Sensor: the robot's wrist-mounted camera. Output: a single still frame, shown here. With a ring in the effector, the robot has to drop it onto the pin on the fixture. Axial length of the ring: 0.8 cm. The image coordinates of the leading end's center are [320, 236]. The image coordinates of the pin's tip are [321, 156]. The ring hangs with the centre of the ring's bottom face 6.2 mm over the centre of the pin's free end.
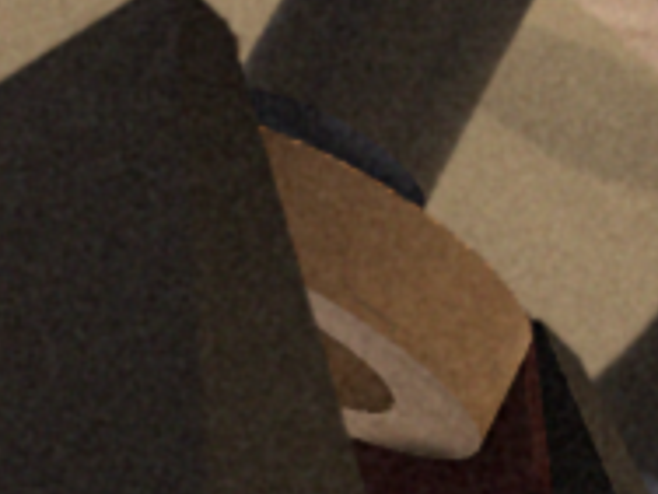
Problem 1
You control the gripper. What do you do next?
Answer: Move the ring 3 mm left and 3 mm away from the camera. Then slide it straight on.
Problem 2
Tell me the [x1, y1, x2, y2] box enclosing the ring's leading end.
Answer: [118, 102, 532, 357]
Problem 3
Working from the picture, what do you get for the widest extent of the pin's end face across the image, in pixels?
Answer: 231 px
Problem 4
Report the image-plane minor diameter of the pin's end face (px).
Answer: 77 px
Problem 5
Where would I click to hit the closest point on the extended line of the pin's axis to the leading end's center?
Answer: [280, 230]
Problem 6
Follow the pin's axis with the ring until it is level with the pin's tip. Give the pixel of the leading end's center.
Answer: [362, 161]
